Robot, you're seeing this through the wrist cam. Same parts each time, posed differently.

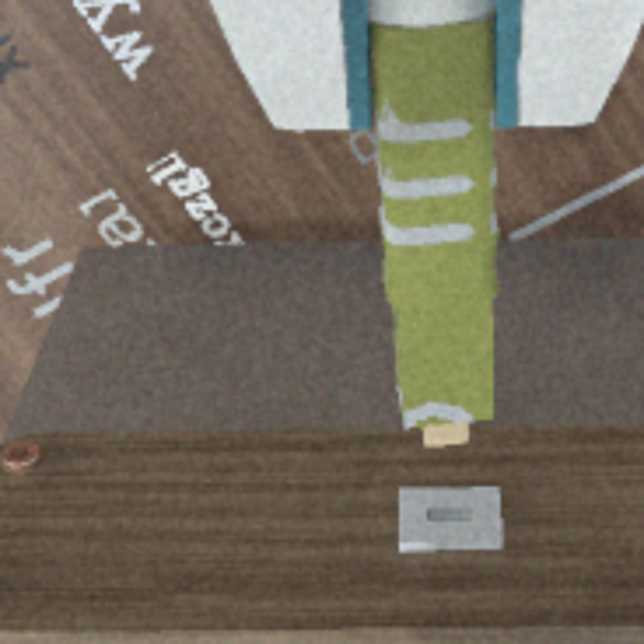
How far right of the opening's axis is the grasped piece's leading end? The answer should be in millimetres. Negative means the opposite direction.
0
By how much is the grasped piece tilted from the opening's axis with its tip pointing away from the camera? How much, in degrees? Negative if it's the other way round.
3
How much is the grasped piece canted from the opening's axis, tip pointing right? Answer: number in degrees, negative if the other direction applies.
1
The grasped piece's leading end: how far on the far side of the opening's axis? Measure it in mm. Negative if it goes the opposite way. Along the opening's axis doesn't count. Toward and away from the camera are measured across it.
-4
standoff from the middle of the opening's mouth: 14 mm

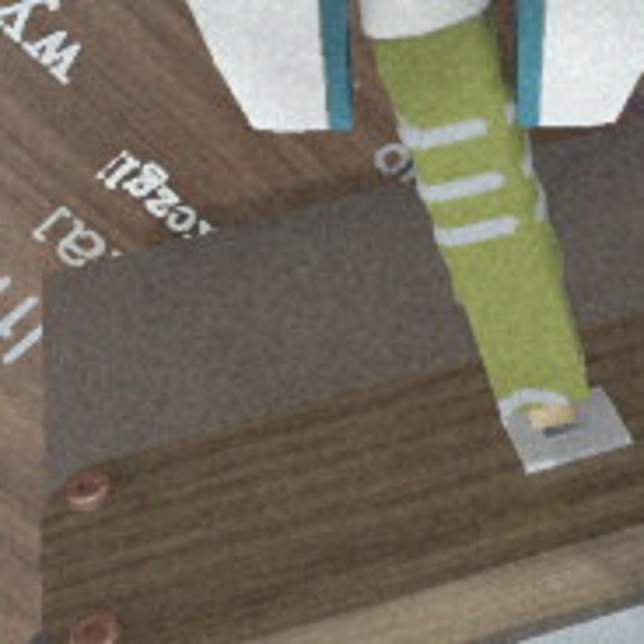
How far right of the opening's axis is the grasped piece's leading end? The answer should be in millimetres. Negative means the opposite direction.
-1
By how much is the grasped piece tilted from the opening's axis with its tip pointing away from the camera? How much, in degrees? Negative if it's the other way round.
3
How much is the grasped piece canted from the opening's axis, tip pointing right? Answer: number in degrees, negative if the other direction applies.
7
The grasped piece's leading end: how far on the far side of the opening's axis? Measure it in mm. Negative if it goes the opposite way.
-1
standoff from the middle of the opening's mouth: 2 mm

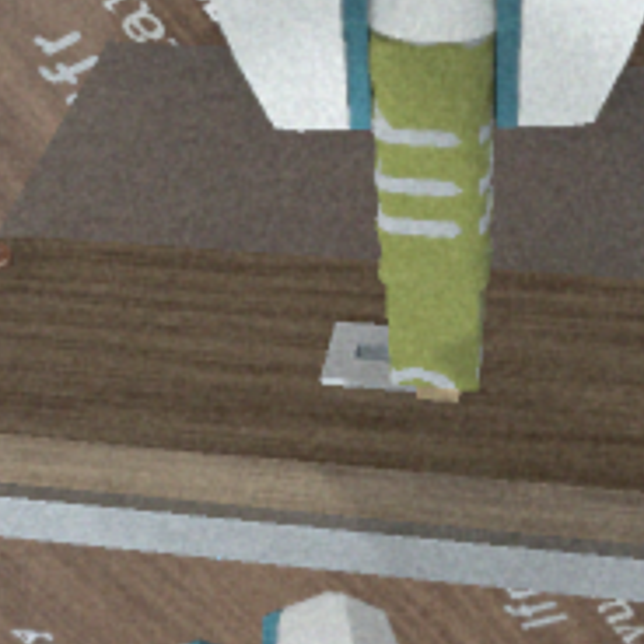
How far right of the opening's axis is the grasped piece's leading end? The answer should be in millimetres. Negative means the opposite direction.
7
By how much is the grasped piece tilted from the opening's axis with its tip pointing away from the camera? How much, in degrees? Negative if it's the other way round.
3
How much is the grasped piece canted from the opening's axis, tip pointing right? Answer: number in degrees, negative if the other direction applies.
-1
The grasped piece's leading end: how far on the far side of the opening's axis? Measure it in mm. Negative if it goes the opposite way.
-8
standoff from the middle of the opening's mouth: 2 mm

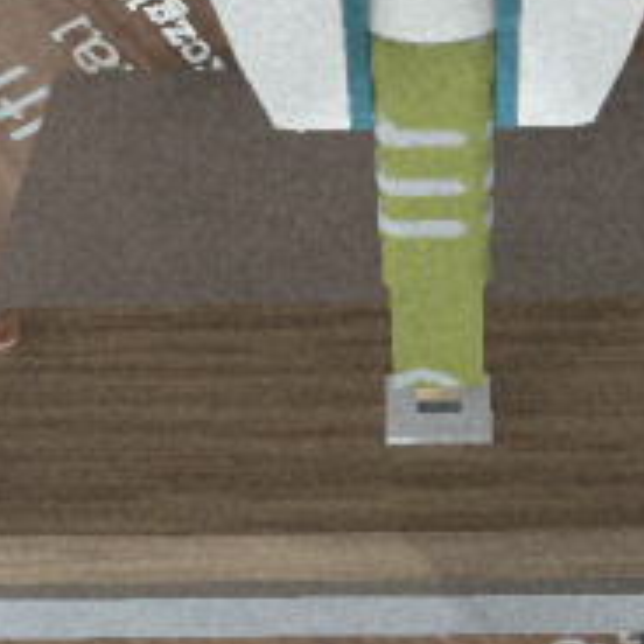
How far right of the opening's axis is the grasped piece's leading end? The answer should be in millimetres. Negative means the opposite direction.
0
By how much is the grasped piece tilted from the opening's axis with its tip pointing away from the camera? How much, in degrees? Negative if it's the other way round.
0
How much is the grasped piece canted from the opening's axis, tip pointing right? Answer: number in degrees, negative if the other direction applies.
0
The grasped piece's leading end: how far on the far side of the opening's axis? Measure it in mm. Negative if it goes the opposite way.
0
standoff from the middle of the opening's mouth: 2 mm

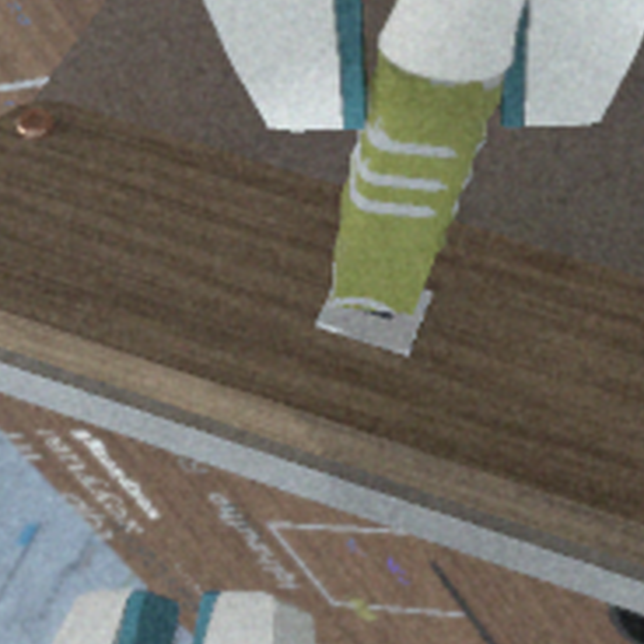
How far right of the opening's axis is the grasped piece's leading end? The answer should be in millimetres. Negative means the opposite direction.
-1
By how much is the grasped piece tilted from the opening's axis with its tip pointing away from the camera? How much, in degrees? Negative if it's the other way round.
9
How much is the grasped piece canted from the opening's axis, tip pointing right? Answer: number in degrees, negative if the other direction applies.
-6
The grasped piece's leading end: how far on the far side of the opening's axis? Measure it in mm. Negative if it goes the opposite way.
-3
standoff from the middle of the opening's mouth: 5 mm

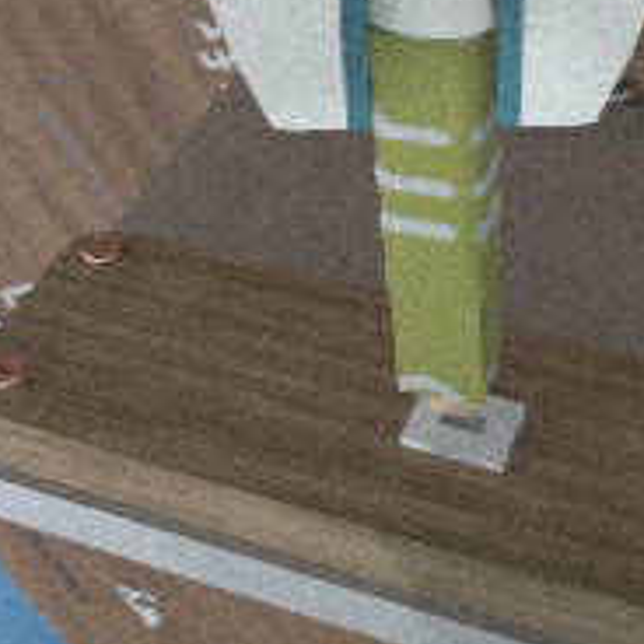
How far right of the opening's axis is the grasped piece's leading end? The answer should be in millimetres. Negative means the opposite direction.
-1
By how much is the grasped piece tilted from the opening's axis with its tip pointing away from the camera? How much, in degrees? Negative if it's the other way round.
-1
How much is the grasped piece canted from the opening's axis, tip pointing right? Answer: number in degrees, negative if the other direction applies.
3
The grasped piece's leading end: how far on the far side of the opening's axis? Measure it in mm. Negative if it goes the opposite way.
1
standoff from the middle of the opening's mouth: 1 mm

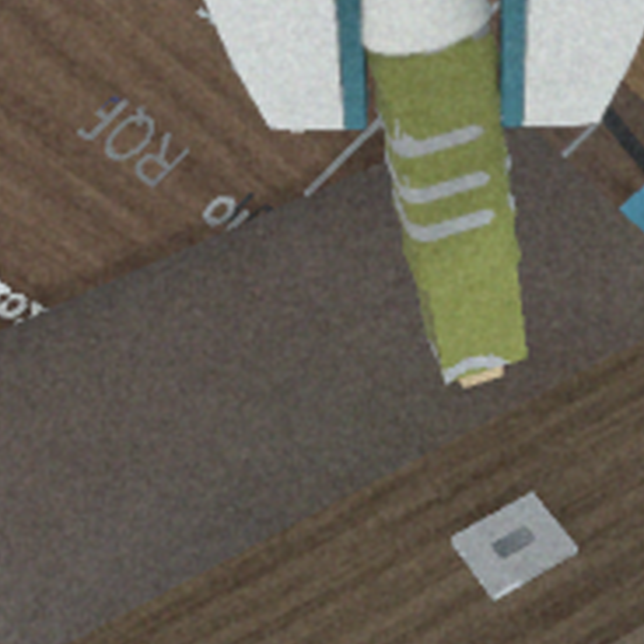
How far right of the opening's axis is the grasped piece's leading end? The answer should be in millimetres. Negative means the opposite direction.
-3
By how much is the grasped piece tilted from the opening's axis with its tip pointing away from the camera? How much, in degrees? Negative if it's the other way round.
2
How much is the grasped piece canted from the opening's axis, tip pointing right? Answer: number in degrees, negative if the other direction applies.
4
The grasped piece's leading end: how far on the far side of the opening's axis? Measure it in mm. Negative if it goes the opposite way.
8
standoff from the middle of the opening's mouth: 21 mm
